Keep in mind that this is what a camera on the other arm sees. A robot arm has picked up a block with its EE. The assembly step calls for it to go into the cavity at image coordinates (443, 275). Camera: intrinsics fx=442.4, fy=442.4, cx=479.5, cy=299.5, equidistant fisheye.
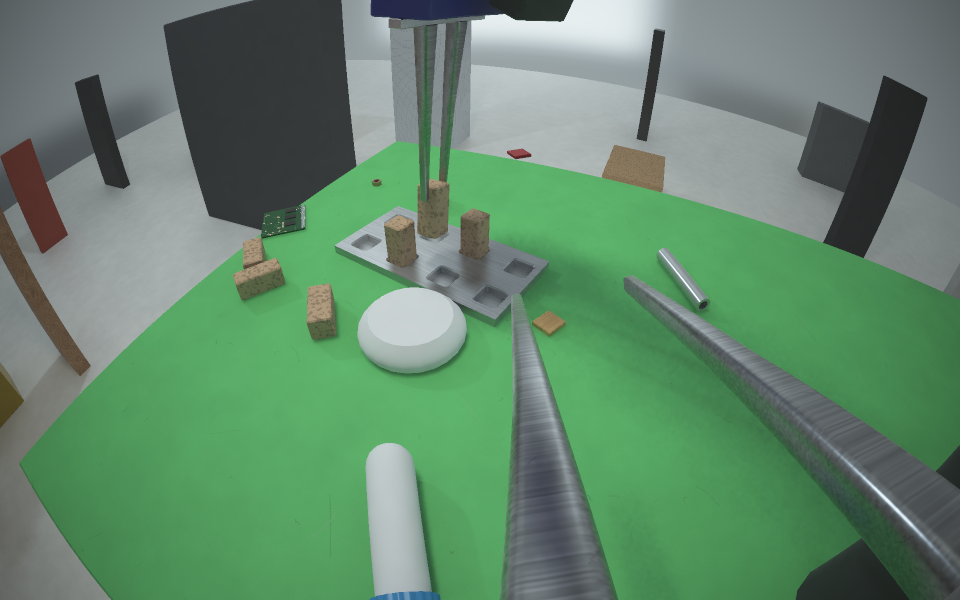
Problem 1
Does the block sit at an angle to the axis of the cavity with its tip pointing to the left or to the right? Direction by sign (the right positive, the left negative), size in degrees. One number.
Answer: -3.2
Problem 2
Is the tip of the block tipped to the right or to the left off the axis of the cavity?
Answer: left
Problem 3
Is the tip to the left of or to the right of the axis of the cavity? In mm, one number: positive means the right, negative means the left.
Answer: -7.1
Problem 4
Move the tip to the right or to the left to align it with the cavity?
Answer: right
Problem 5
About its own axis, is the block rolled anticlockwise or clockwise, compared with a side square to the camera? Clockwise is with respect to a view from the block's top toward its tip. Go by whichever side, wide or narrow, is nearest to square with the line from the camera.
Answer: clockwise
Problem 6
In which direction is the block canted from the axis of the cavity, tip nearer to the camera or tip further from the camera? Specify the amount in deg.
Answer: 8.1 deg nearer
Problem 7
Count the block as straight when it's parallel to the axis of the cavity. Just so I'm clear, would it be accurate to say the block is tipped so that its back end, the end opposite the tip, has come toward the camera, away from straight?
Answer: No
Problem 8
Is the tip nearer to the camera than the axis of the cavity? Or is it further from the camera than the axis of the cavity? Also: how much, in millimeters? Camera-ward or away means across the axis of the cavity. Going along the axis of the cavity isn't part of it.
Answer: 18.4 mm further
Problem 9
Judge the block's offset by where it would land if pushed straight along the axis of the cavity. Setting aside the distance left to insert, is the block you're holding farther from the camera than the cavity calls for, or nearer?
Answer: Farther
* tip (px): x=432, y=233
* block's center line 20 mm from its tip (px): x=433, y=208
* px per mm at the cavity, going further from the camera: 0.8
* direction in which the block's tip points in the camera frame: [-0.06, 0.84, 0.53]
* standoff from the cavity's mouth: 26.9 mm
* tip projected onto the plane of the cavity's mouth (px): x=434, y=262
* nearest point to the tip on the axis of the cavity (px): x=442, y=246
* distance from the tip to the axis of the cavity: 19.7 mm
